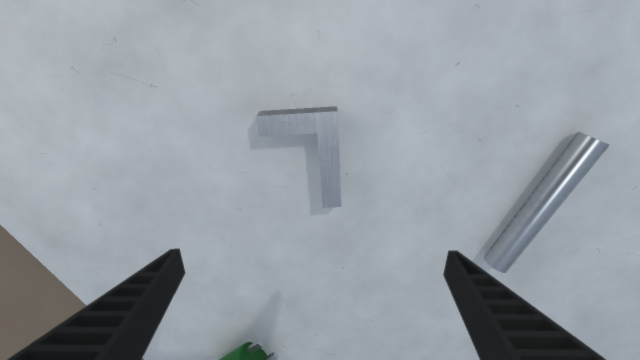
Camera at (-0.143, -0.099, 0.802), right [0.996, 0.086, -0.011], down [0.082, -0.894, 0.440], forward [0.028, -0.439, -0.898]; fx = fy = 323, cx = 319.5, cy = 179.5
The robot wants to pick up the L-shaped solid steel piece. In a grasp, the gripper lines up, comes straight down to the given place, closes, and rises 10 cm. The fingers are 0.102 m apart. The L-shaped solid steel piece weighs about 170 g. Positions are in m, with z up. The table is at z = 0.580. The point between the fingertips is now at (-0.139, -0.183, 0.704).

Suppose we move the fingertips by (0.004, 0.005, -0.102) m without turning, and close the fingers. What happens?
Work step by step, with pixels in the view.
Open fingertips: (247, 154) and (401, 154)
Their height above the table: 0.022 m
Way in: clear.
Between the pads: nothing. They close 0.008 m short of it.
Answer: The fingers miss it, and close on air.

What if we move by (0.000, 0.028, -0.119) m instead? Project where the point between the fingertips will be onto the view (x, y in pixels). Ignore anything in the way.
(321, 113)

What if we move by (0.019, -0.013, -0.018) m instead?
(354, 262)

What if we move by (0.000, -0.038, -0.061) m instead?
(311, 244)

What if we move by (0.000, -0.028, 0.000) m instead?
(308, 313)
